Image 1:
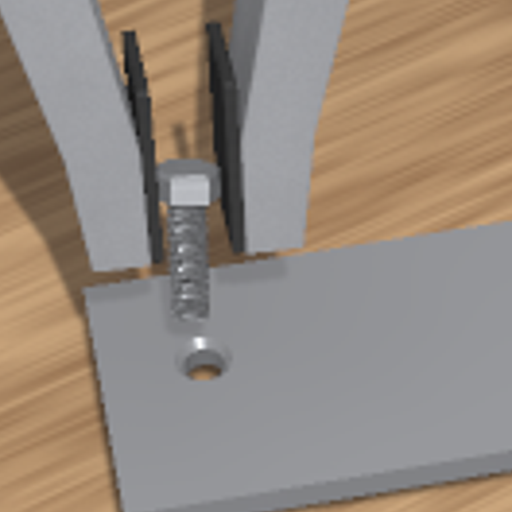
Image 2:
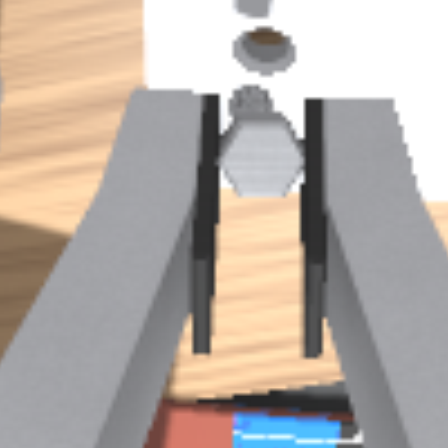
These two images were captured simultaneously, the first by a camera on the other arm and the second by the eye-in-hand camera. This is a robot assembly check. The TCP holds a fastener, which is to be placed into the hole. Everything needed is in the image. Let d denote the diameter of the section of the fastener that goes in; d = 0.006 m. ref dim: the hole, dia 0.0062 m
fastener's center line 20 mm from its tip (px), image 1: (185, 183)
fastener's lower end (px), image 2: (251, 104)
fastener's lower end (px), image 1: (190, 316)
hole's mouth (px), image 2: (265, 51)
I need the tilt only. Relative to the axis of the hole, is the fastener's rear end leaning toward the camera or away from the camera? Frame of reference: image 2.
toward
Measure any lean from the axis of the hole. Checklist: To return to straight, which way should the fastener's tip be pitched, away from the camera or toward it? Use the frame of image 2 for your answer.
The tip should be pitched 27° toward the camera.
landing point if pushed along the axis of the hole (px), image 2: (256, 52)
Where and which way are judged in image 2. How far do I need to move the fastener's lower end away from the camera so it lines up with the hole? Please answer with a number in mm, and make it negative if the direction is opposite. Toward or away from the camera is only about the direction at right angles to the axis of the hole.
-0.4
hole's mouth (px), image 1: (203, 358)
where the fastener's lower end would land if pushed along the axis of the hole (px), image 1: (196, 361)
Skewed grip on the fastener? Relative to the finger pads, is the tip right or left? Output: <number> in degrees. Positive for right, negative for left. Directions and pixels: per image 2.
-4
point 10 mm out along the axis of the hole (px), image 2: (259, 102)
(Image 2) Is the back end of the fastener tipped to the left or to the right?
right
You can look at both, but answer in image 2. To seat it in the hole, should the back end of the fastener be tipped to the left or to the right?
left
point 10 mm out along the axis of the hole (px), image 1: (197, 313)
